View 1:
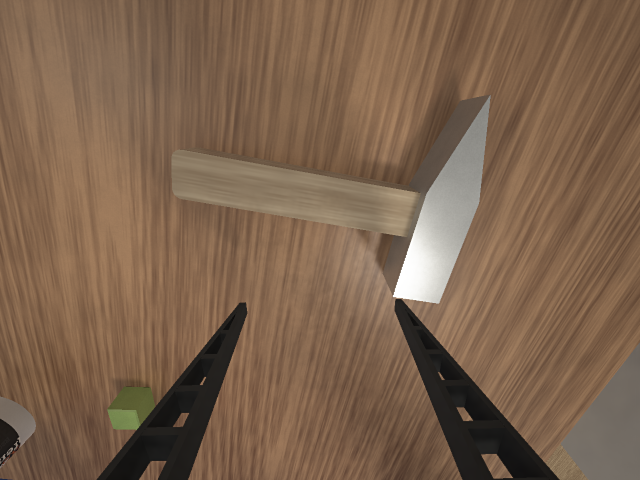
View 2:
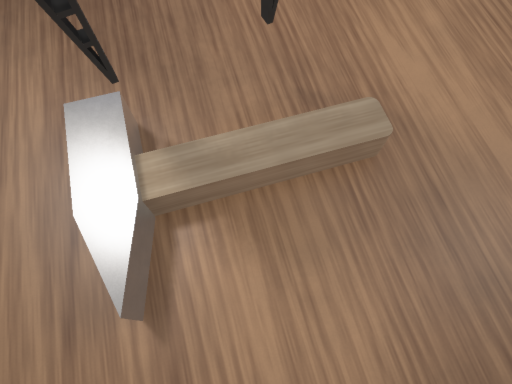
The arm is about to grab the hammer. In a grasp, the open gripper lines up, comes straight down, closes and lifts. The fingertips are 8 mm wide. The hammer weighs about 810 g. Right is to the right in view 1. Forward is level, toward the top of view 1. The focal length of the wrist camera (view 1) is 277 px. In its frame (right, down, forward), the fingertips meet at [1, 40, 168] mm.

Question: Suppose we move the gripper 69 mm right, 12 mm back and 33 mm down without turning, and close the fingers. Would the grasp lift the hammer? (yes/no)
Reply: no

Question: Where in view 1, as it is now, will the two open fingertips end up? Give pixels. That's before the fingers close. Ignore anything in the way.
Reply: [352, 293] and [474, 291]

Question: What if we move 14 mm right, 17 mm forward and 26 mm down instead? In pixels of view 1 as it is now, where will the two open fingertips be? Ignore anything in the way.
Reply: [273, 262] and [407, 260]

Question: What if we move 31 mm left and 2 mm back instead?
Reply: [196, 310] and [344, 307]

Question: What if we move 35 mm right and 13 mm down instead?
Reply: [305, 295] and [443, 292]
